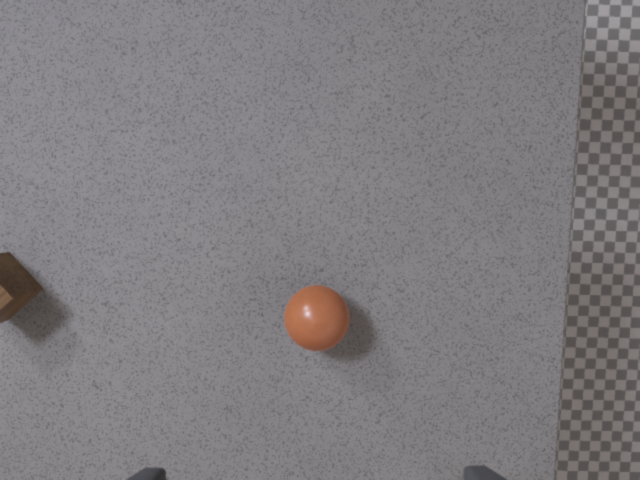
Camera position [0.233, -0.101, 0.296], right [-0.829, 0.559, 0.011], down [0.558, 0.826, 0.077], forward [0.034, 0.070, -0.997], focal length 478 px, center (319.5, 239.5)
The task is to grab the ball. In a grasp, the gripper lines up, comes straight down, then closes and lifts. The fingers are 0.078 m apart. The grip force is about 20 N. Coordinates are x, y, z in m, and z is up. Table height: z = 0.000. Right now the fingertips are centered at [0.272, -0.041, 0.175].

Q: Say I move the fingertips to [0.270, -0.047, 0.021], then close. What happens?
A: It's held firmly, and lifts cleanly.

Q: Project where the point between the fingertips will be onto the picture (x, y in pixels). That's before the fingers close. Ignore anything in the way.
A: [313, 315]

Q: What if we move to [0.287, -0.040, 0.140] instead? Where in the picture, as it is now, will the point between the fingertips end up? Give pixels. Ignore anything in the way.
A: [281, 441]

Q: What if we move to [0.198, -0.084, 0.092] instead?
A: [404, 191]

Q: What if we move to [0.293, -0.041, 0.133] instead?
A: [265, 439]
